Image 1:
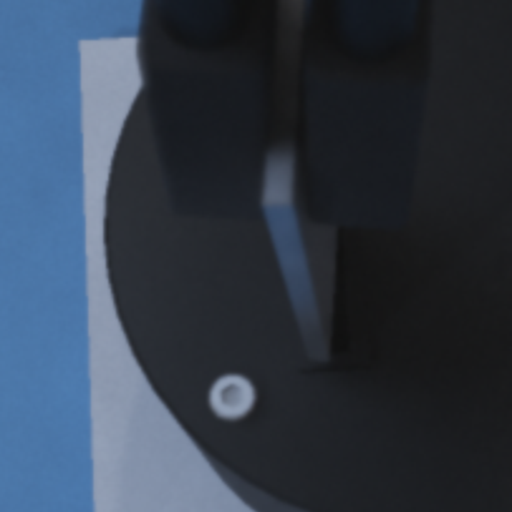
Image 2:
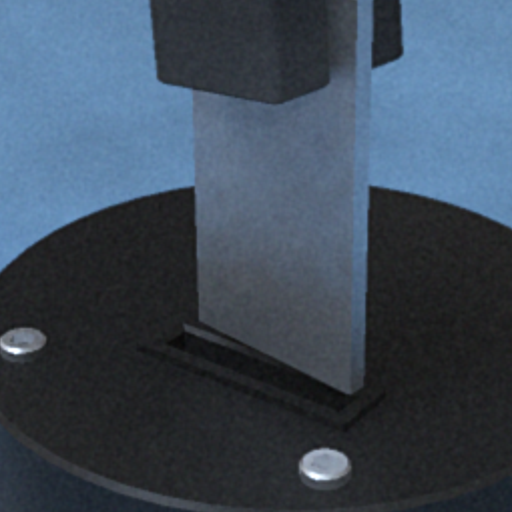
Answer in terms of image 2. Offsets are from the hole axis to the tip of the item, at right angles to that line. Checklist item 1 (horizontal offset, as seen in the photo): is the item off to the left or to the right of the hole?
Right
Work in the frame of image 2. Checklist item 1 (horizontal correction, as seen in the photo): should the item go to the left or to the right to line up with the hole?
Left
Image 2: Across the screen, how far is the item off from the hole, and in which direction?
2.7 mm to the right
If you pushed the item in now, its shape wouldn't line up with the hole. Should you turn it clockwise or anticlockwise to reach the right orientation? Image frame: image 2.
Turn it anticlockwise.
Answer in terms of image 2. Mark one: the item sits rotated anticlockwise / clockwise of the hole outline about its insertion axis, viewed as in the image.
clockwise
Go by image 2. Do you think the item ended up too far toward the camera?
Yes
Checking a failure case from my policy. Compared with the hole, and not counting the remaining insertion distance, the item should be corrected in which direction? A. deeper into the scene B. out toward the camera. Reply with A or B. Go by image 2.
A
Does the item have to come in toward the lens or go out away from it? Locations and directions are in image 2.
out
